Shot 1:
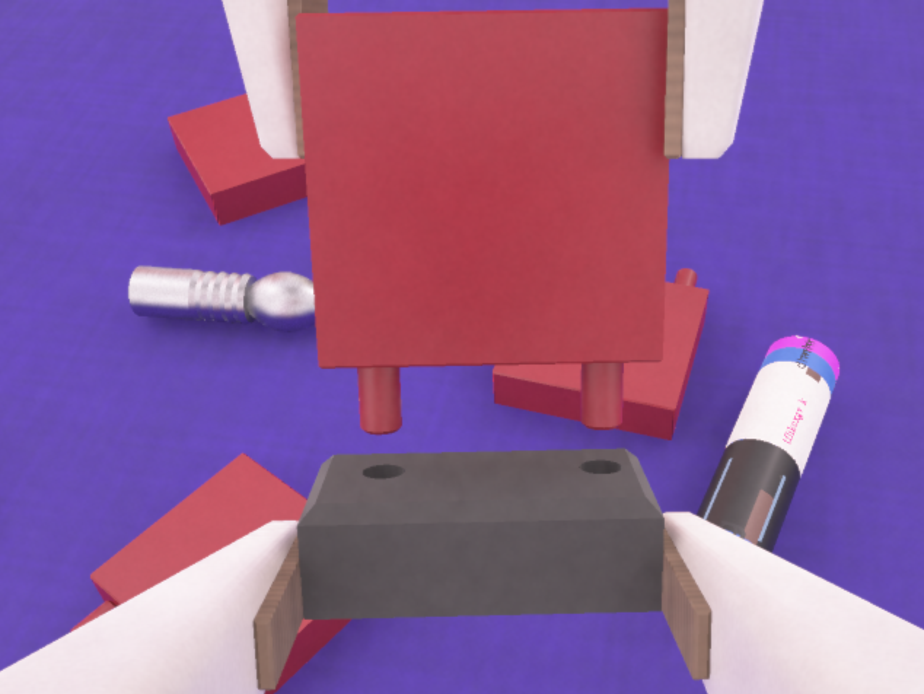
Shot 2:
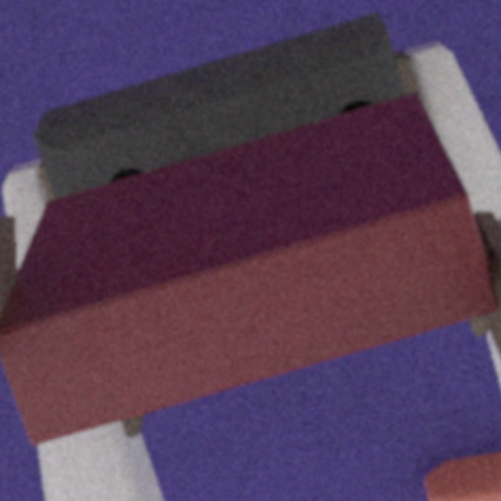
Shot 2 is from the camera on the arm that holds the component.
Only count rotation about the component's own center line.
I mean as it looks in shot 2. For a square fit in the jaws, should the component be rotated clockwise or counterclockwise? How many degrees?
16 degrees clockwise
